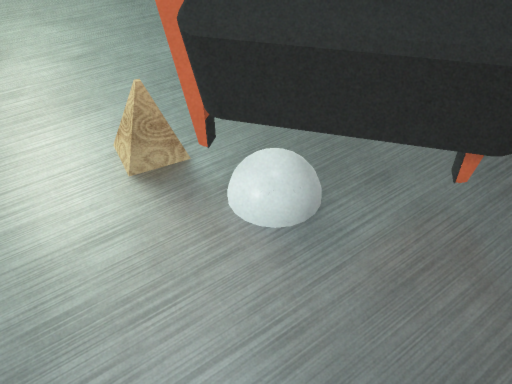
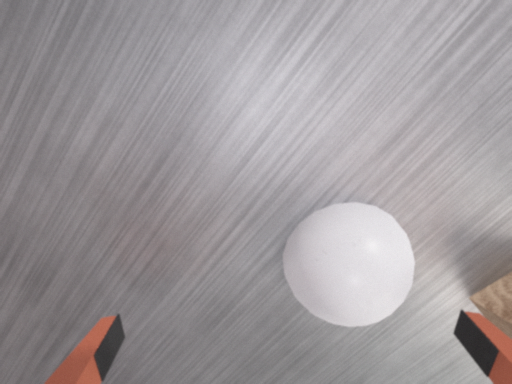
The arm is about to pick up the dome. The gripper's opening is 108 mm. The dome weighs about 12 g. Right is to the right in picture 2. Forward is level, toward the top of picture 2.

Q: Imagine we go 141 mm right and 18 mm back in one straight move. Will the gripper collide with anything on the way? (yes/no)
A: yes
